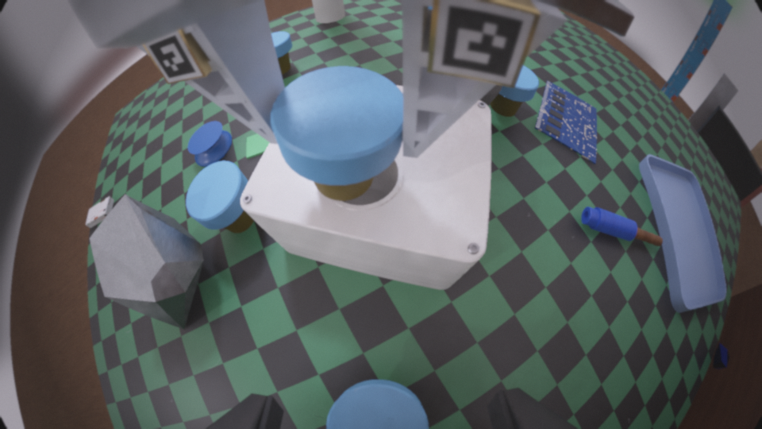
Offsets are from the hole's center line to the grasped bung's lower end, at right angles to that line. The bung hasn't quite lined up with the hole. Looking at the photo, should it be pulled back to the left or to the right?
It should be pulled back to the right.

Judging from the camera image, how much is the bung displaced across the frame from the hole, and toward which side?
7.8 mm toward the left

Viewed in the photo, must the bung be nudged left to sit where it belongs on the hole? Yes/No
No

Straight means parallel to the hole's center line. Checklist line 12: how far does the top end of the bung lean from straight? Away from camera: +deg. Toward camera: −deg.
-3°

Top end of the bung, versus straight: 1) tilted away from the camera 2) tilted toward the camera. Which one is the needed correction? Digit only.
1

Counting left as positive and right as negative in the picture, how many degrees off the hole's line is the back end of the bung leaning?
-6°

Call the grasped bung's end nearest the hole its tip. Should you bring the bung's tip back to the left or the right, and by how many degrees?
The right, 6°

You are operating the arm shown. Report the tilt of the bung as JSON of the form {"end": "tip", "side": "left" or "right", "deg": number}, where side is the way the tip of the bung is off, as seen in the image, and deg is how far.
{"end": "tip", "side": "left", "deg": 6}
